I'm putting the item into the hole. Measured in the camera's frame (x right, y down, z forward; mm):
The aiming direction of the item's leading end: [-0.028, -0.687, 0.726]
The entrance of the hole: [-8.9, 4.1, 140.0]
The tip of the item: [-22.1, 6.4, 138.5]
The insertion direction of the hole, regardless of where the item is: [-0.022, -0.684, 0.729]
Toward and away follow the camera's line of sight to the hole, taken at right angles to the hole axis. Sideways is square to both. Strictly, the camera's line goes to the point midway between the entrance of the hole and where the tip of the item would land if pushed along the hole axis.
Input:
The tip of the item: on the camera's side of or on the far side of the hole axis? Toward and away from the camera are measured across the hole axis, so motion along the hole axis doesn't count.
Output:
far side
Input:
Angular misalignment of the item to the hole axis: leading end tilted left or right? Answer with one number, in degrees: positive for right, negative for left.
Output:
0
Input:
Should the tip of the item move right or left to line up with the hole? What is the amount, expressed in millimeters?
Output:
13 mm right
